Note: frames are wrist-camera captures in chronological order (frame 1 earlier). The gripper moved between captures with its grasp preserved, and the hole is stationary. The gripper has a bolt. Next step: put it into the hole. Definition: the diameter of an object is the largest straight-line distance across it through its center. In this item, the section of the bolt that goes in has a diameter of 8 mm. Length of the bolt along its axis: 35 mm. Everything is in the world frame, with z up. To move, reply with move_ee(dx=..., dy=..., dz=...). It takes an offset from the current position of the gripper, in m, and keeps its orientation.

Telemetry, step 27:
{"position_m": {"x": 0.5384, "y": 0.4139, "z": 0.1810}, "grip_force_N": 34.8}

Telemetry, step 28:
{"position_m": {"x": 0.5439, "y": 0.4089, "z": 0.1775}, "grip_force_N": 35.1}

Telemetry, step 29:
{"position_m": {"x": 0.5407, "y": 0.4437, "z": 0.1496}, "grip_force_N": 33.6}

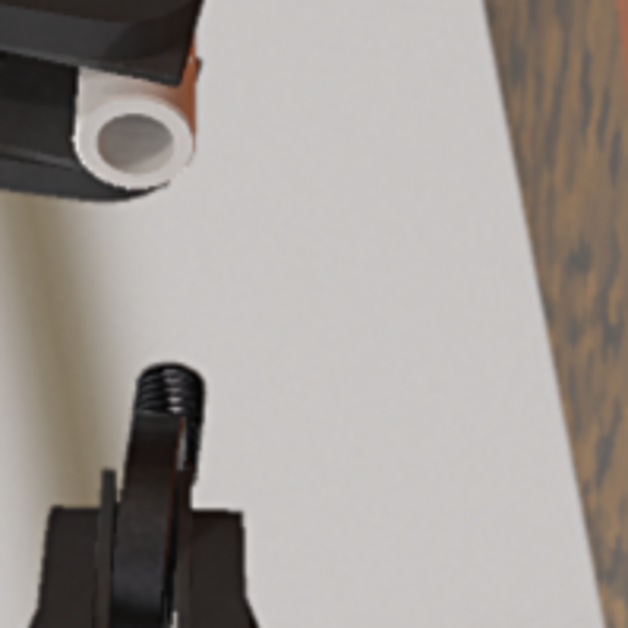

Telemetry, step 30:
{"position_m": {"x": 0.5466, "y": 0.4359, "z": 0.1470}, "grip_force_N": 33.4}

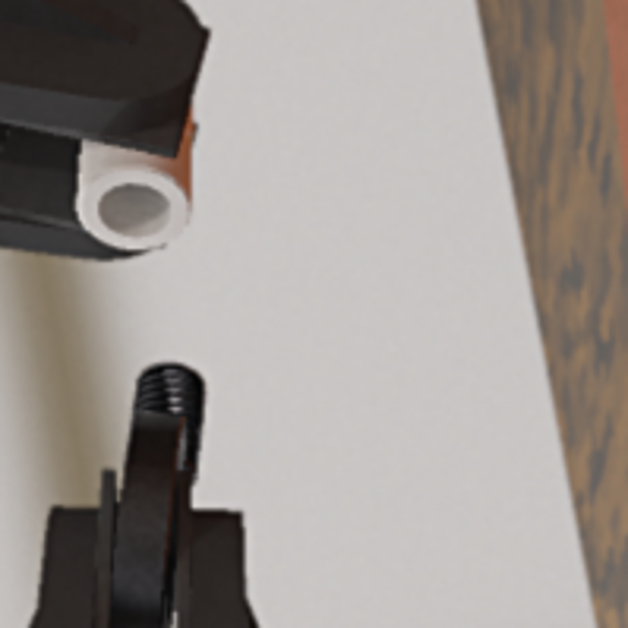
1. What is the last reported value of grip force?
33.4 N
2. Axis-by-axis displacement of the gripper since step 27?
{"x": 0.0082, "y": 0.0220, "z": -0.0340}
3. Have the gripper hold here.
move_ee(dx=0.0000, dy=0.0000, dz=0.0000)
